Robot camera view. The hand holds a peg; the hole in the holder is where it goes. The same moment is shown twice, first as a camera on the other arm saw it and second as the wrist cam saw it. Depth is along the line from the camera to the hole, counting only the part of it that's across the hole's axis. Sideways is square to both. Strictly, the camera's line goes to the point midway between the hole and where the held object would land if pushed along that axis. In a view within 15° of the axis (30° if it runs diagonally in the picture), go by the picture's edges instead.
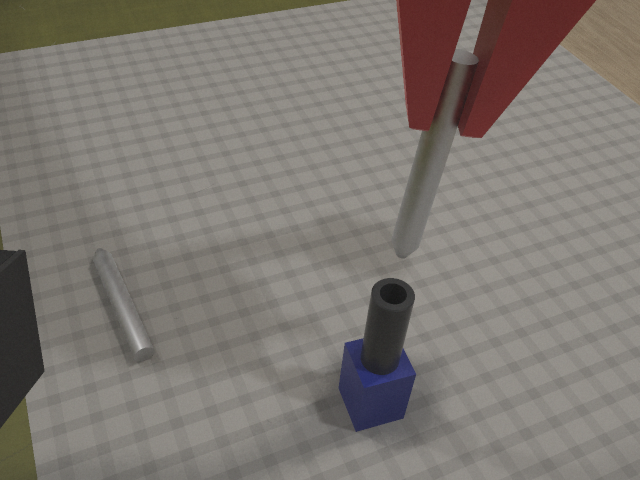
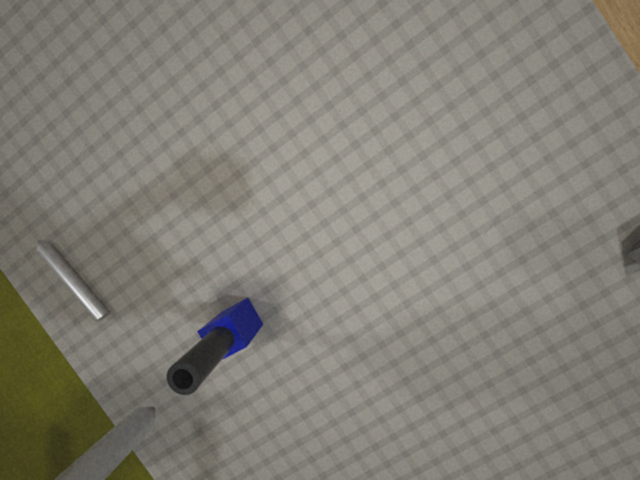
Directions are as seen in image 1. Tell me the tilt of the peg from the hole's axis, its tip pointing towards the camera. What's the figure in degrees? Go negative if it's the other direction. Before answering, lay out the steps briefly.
Tip at [401, 254]
50 mm back along its center line: [443, 117]
If it were straight, that would be at [428, 125]
The difference has a component of 11.7 px farther from the camera
At about 2.14 px/mm, that's 11.7 / 2.14 = 5.5 mm
Its rear end leans asin(5.5 / 50) = 6° that way, so its tip points closer to the camera
Answer: +6

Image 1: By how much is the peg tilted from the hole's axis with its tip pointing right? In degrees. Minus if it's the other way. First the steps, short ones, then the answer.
Tip at [401, 254]
50 mm back along its center line: [443, 117]
If it were straight, that would be at [428, 125]
The difference has a component of 12.7 px right
At about 3.79 px/mm, that's 12.7 / 3.79 = 3.4 mm
Its rear end leans asin(3.4 / 50) = 4° that way, so its tip points left
Answer: -4

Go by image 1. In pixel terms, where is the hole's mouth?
[393, 293]

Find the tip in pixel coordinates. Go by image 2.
[151, 411]

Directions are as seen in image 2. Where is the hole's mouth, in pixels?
[182, 379]

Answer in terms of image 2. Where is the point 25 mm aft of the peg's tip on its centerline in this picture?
[93, 466]

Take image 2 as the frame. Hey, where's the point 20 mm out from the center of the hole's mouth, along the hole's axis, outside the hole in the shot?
[150, 412]

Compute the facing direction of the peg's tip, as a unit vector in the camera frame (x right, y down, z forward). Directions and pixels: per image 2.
[0.02, 0.01, 1.00]

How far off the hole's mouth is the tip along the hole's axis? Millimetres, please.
19.4 mm

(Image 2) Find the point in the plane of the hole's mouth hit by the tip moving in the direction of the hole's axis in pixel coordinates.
[182, 379]

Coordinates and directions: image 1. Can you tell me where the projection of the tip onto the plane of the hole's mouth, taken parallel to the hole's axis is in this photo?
[393, 293]
